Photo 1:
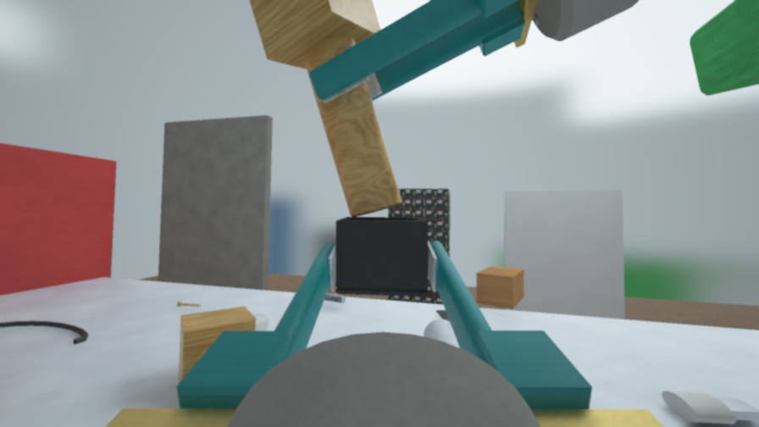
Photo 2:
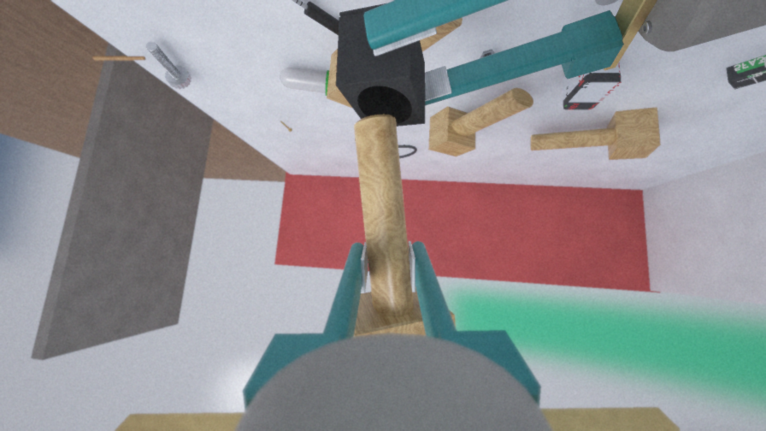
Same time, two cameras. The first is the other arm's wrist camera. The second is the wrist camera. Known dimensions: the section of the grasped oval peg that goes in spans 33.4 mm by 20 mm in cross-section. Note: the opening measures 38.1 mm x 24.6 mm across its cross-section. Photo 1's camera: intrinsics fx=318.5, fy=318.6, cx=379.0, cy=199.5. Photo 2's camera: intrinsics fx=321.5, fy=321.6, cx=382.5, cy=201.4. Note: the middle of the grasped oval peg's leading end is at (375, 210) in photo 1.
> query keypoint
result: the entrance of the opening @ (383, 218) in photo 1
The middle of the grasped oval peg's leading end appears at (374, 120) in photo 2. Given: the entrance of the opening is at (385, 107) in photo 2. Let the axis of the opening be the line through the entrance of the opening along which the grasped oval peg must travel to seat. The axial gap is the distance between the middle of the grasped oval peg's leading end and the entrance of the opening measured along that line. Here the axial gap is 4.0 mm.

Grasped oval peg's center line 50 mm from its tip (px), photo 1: (350, 124)
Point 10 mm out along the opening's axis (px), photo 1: (383, 200)
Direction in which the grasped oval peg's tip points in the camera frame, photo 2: [-0.10, -0.99, -0.08]

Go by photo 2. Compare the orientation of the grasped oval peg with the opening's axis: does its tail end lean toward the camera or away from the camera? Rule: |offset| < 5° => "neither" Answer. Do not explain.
Away

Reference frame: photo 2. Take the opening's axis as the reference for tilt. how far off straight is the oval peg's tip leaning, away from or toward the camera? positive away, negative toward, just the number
-15°

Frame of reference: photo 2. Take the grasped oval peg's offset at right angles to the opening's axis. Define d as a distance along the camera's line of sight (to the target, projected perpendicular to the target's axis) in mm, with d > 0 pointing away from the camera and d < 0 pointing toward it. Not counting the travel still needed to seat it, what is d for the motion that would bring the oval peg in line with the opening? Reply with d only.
-6.6

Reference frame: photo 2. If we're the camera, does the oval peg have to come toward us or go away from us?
toward us

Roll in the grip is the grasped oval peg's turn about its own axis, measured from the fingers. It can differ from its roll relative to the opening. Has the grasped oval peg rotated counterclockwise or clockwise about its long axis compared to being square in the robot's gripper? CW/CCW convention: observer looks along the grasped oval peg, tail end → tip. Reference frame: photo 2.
Clockwise

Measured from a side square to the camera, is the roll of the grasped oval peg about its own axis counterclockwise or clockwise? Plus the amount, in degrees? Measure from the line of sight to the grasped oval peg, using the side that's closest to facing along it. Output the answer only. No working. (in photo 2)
Clockwise, 13°

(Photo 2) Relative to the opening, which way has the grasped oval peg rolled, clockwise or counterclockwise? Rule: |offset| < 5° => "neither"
Clockwise

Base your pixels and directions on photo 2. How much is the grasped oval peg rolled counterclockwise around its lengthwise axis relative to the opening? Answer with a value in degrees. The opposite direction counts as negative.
-28
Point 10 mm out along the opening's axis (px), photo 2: (385, 127)

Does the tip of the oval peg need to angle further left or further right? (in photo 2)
Further right
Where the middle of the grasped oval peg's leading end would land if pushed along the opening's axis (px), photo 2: (374, 113)
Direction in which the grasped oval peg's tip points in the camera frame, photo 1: [0.28, 0.96, 0.03]
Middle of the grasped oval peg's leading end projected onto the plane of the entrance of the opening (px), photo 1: (375, 217)
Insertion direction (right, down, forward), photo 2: [0.02, -0.98, 0.19]

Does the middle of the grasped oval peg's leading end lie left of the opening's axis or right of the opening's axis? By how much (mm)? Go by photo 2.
Left, 5.4 mm

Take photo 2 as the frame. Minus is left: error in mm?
-5.4 mm
